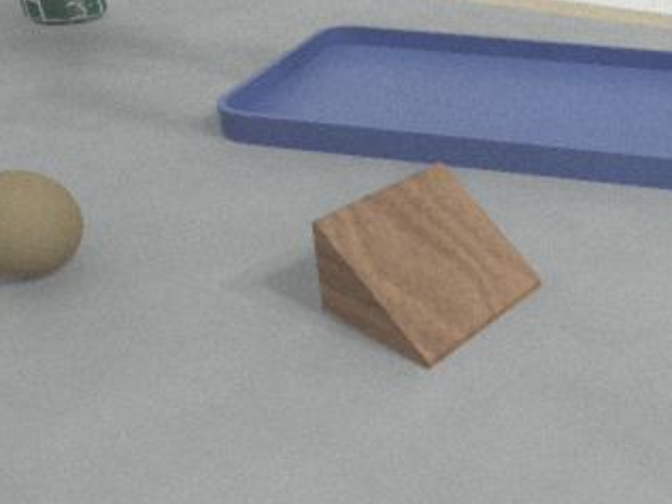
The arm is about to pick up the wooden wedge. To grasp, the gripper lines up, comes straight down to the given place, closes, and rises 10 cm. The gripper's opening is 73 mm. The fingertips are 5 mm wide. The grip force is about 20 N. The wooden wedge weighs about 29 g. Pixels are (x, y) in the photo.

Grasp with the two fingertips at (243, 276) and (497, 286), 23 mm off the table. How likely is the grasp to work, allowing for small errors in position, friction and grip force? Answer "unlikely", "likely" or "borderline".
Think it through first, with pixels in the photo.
Way in: clear.
Between the pads: nothing. They close 6 mm to the side of it.
Answer: unlikely
